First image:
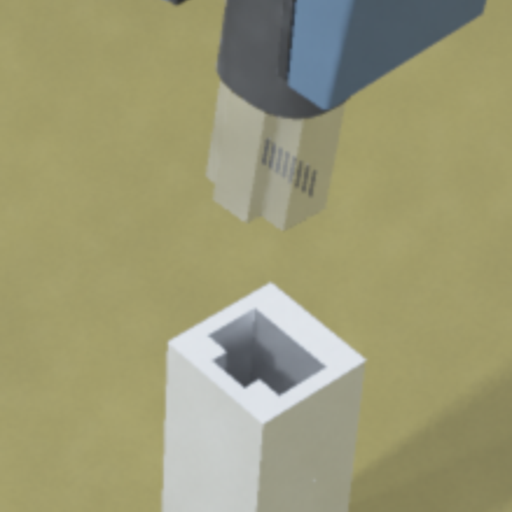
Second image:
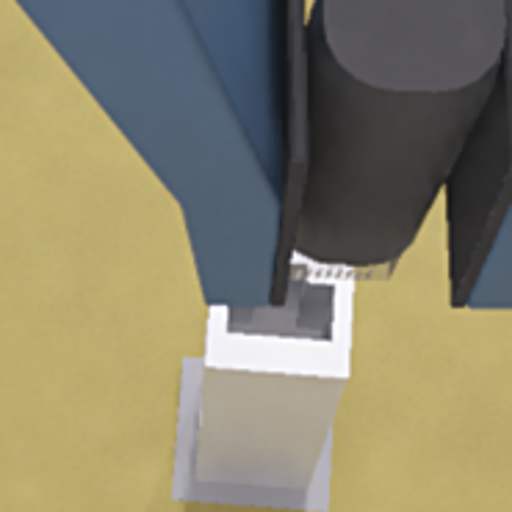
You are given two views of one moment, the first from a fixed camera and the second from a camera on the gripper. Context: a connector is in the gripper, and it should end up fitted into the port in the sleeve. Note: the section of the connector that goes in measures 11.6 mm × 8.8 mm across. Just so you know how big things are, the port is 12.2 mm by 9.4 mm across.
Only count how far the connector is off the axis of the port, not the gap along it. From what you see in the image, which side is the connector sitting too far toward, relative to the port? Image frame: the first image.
The left
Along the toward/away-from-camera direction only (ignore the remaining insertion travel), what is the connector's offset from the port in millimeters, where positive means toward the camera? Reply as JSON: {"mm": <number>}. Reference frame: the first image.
{"mm": -4}
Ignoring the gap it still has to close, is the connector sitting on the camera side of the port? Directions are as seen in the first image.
No
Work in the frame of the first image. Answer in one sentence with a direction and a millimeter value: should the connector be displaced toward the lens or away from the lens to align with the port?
It should be displaced 4 mm toward the lens.
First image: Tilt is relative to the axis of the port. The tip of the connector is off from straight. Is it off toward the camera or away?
toward
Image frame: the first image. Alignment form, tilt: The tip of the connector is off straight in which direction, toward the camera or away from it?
The tip is off straight by 5° toward the camera.
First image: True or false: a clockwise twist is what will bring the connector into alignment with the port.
True
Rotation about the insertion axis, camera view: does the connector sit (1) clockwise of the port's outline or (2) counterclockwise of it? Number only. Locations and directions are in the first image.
2
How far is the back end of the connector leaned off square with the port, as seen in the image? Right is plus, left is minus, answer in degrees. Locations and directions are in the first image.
5°
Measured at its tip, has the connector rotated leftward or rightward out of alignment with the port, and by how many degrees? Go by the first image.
Leftward, 5°
